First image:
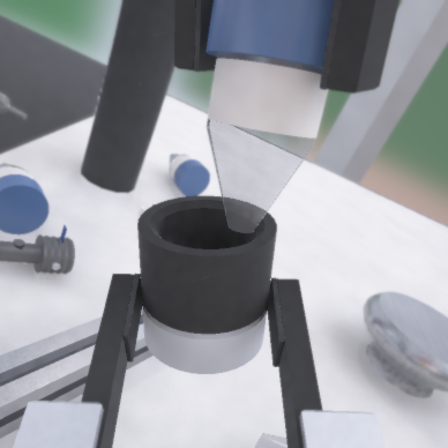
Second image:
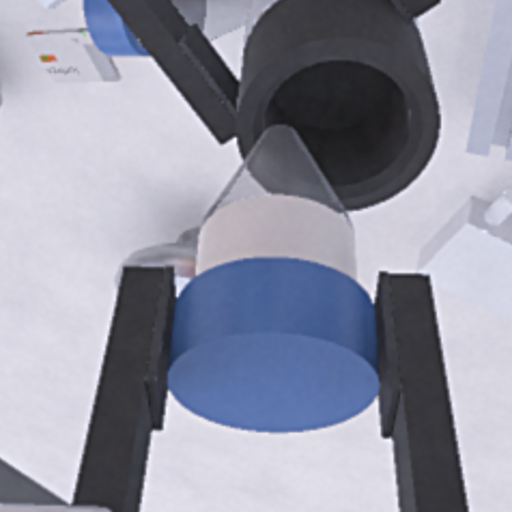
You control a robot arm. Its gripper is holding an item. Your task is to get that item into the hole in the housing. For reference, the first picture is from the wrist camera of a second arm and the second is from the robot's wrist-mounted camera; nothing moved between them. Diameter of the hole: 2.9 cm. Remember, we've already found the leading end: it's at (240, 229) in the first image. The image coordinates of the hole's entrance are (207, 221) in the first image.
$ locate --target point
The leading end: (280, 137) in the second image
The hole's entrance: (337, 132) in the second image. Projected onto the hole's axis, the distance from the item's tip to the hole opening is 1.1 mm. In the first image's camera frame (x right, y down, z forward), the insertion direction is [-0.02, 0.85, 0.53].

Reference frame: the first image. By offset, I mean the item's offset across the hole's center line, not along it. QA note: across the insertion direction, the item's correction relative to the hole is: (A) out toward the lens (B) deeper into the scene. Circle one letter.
B
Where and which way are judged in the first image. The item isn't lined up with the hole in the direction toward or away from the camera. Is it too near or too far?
Too near
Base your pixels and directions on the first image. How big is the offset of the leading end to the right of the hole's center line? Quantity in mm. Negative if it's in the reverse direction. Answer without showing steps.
9.5
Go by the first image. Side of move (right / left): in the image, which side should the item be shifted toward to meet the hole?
Left
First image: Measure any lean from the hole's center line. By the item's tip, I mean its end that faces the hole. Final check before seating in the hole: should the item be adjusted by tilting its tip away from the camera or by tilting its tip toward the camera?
It should be adjusted by tilting its tip 10° away from the camera.
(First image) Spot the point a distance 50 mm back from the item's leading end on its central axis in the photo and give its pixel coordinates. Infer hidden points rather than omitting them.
(282, 23)
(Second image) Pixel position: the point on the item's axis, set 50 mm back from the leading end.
(273, 361)
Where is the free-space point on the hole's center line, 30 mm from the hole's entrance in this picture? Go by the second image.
(344, 228)
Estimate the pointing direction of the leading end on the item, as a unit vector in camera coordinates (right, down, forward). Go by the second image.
[0.04, -0.80, 0.59]
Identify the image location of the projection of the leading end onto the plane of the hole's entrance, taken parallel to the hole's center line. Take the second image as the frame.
(280, 134)
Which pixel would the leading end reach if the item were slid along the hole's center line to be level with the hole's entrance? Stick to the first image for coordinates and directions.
(240, 232)
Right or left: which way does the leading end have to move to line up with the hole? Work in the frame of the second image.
Right
